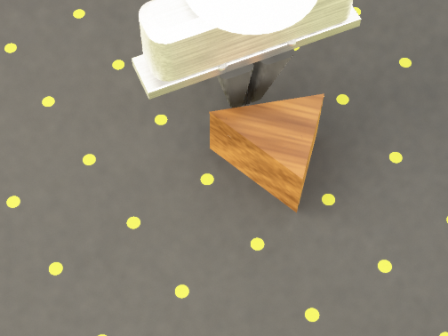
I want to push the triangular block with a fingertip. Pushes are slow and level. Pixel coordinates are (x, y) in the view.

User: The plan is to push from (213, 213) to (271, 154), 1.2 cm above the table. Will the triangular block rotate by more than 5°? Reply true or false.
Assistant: false
